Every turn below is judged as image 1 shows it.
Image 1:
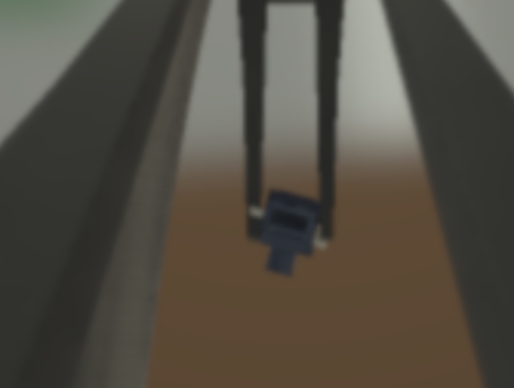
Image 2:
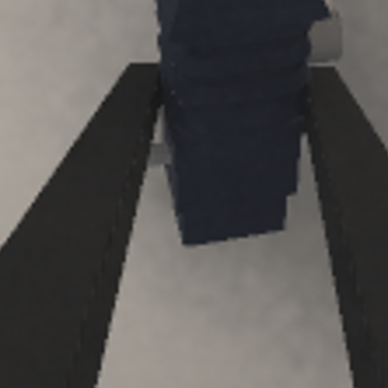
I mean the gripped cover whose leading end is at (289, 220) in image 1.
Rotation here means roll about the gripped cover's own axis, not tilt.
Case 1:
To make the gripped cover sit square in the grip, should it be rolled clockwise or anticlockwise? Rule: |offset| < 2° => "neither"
anticlockwise
